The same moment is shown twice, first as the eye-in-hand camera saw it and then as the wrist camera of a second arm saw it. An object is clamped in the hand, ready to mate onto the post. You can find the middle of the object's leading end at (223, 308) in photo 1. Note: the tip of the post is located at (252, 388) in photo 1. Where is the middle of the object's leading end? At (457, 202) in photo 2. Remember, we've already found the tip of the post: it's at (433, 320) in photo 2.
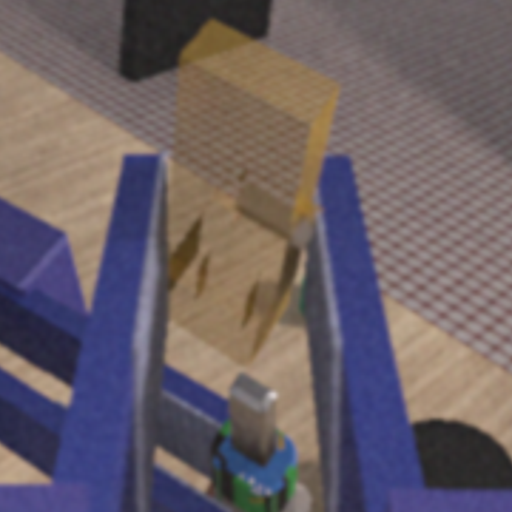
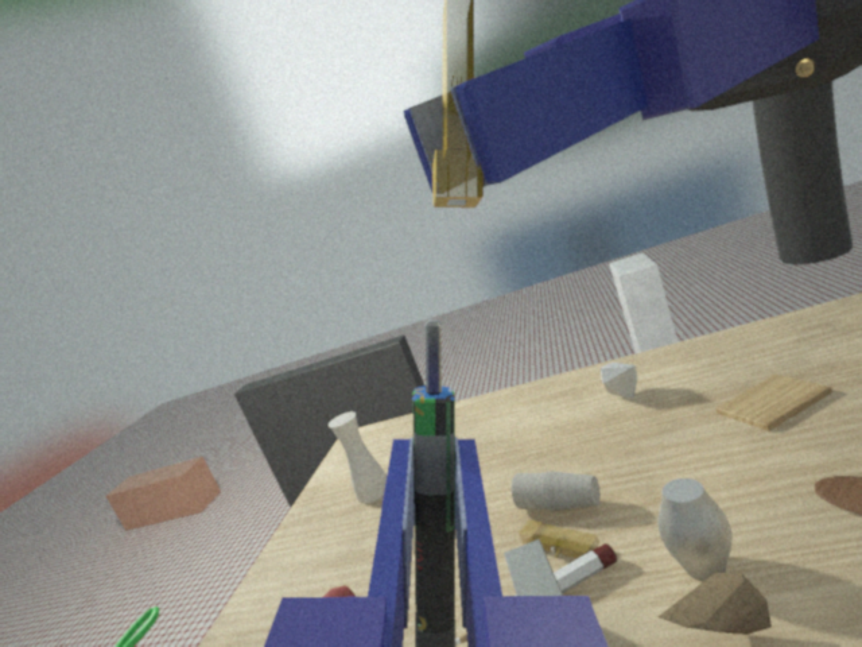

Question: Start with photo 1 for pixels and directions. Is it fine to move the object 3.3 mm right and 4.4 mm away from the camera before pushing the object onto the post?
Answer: Not yet. Tilt the object's tail end 6° left and 5° away from the camera, pivoting on its leading end. Turn it 2° clockwise, as seen from its tail end. Then make that move, and push it straight on.

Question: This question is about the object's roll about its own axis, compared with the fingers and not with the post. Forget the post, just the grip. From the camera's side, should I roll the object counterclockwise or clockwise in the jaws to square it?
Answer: counterclockwise

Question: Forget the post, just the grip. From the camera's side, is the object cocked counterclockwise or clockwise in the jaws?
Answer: clockwise

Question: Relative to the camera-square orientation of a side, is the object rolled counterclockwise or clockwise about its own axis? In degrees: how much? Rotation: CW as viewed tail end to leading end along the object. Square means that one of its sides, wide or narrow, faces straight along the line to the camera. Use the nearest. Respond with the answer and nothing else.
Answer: clockwise, 23°
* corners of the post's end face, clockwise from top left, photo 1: (242, 374), (270, 391), (262, 403), (233, 386)
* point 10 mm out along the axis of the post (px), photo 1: (251, 348)
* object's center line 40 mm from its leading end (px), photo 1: (255, 99)
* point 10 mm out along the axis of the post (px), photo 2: (432, 276)
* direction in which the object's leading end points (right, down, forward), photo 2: [0.00, 1.00, 0.03]
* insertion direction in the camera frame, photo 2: [0.01, 0.99, 0.16]
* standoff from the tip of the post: 26.5 mm
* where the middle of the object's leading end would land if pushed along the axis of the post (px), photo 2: (457, 320)
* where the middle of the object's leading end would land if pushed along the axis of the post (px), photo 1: (229, 420)

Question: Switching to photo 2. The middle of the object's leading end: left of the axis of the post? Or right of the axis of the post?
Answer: right

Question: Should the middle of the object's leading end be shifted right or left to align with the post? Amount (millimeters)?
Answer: left, 5.5 mm
